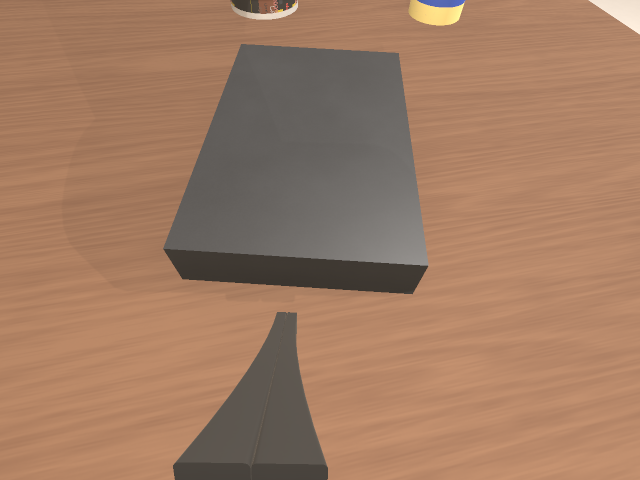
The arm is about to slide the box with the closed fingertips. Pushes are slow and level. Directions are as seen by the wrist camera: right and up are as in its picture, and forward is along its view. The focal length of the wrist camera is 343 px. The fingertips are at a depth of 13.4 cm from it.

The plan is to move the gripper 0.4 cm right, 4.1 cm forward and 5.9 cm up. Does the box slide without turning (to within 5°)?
Yes.

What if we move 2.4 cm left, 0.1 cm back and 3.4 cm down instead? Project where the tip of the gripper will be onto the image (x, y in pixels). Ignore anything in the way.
[223, 409]

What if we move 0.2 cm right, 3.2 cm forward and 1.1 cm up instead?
[298, 282]
